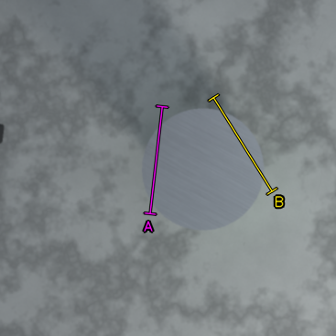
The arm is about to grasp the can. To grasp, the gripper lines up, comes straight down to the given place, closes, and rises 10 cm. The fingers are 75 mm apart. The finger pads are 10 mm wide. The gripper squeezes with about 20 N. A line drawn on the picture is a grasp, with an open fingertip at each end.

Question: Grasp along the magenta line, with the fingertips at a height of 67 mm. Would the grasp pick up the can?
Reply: No
